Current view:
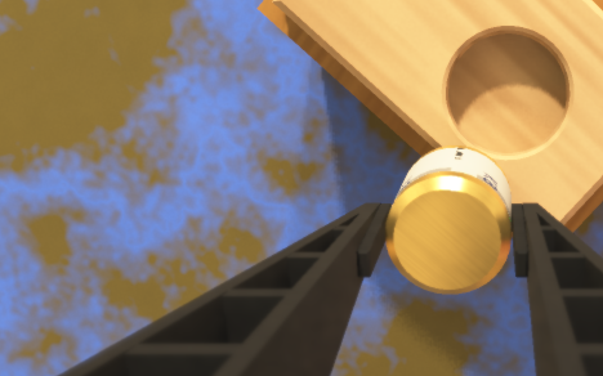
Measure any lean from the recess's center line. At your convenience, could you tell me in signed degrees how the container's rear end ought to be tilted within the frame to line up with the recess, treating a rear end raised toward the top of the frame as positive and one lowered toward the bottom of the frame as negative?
+11°

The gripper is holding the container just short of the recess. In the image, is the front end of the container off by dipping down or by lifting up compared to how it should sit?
up

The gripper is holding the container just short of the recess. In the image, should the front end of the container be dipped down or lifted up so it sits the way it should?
down

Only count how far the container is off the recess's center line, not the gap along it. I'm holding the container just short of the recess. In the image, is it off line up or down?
down

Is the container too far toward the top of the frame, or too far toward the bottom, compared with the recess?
Too far toward the bottom

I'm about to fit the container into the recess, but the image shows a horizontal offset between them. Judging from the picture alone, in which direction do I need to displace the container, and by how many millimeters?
Right, 11.7 mm.

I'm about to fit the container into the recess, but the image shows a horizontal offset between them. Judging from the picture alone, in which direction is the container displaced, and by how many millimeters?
Left, 11.7 mm.

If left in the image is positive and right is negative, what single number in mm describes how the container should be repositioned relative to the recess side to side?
-11.7 mm
